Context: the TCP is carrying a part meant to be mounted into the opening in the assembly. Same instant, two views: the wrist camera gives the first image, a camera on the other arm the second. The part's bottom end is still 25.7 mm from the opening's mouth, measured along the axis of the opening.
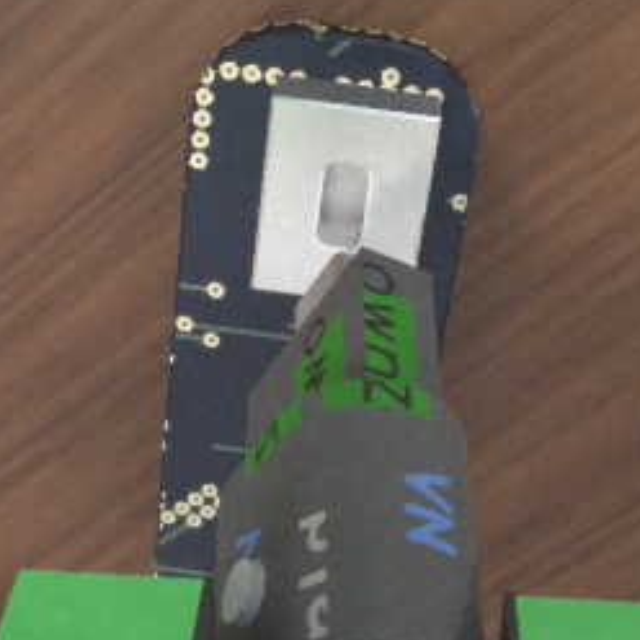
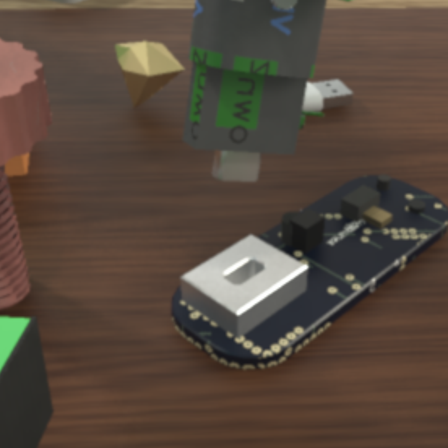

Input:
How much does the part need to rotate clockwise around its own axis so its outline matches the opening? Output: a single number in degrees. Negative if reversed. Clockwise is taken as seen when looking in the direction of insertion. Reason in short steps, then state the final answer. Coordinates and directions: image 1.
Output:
Across its tip, its midline runs from (315, 279) to (353, 293)
Matched to the opening, that would run from (313, 284) to (356, 287)
So it's rolled about 22° clockwise
Answer: -22
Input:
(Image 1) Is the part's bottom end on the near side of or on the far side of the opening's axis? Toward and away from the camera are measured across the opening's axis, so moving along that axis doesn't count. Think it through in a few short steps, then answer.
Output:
Image 1: tip at (334, 286), opening at (342, 207)
Image 2: tip at (234, 178), opening at (244, 270)
Let g be the gap along the axis, d the offset away from image 1's camera, and s the offset to the right in image 1
s ≈ 0.0 mm
In image 1 it looks 7.2 mm out along the axis: 0.39 g + 0.92 d = 7.2
In image 2 it looks 18.7 mm out along the axis: 0.78 g + 0.46 d + 0.42 s = 18.7
Solving: g = 25.8 mm, d = -3.1 mm
Answer: Near side
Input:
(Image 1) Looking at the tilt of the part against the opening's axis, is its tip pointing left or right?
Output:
Left
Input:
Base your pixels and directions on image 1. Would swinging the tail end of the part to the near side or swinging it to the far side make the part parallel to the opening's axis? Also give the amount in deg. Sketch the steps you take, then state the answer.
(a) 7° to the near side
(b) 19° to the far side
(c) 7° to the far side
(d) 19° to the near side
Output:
Tip at (334, 286)
30 mm back along its center line: (340, 552)
If it were straight, that would be at (317, 460)
The difference has a component of 102.2 px to the far side
At about 10.65 px/mm, that's 102.2 / 10.65 = 9.6 mm
Its tail end leans asin(9.6 / 30) = 19° that way, so its tip points to the near side
Answer: d
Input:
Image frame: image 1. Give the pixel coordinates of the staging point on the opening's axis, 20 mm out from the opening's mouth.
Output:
(334, 288)
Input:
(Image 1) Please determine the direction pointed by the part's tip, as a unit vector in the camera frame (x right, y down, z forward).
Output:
[0.00, -0.76, 0.65]
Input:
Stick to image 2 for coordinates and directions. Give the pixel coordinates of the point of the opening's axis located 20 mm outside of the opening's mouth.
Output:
(244, 196)
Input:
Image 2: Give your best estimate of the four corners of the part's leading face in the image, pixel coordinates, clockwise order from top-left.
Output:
(211, 174), (249, 176), (257, 181), (219, 180)
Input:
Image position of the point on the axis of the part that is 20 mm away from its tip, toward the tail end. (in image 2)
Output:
(249, 79)
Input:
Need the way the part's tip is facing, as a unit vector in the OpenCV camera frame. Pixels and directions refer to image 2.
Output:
[-0.17, 0.93, 0.32]
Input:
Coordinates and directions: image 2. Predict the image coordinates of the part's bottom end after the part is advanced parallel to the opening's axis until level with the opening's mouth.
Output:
(235, 277)
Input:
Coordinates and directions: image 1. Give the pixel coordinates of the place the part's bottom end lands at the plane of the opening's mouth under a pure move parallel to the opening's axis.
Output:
(345, 181)
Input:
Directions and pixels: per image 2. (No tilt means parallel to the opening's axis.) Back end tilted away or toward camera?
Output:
away
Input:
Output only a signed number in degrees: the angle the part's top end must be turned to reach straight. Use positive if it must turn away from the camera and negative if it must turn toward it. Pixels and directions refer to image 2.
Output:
-17
